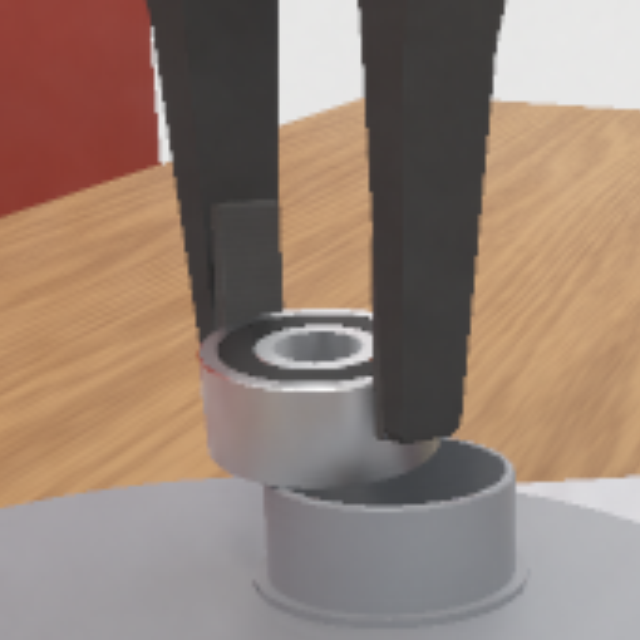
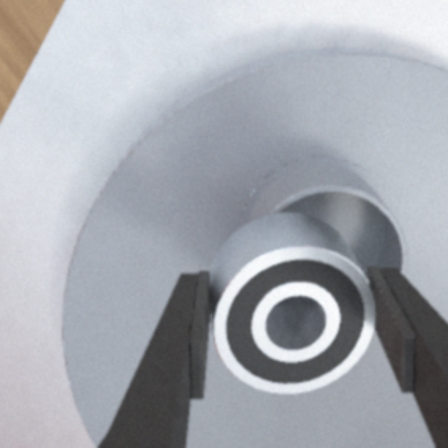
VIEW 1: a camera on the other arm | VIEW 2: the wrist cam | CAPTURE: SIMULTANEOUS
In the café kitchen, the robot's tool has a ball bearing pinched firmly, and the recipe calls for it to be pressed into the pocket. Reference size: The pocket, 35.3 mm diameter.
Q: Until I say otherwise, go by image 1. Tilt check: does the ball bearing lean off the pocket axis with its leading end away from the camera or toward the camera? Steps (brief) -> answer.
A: Leading end at [325, 441]
10 mm back along its center line: [320, 380]
If it were straight, that would be at [322, 378]
The difference has a component of 1.8 px toward the camera
At about 1.72 px/mm, that's 1.8 / 1.72 = 1.0 mm
Its back end leans asin(1.0 / 10) = 6° that way, so its leading end points away from the camera
=> away
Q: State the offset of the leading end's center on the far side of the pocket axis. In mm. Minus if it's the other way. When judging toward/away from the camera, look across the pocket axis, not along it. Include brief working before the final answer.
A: Image 1: leading end at [325, 441], pocket at [389, 468]
Image 2: leading end at [283, 281], pocket at [329, 262]
Let g be the gap along the axis, d the offset away from image 1's camera, and s the offset to the right in image 1
s ≈ -9.5 mm
In image 1 it looks 4.3 mm out along the axis: 0.95 g + 0.3 d + 0.01 s = 4.3
In image 2 it looks 0.0 mm out along the axis: 0.47 g - 0.76 d - 0.46 s = 0.0
Solving: g = 2.4 mm, d = 7.2 mm
=> +7.2
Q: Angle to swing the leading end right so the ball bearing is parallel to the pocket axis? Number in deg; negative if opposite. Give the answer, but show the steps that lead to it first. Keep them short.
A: Leading end at [325, 441]
10 mm back along its center line: [320, 380]
If it were straight, that would be at [322, 378]
The difference has a component of 1.7 px left
At about 6.75 px/mm, that's 1.7 / 6.75 = 0.3 mm
Its back end leans asin(0.3 / 10) = 2° that way, so its leading end points right
=> -2
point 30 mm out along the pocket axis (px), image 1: [383, 272]
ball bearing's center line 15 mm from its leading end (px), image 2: [295, 321]
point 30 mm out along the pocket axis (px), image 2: [359, 335]
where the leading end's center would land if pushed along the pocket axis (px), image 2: [282, 276]
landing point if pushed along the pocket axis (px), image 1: [326, 455]
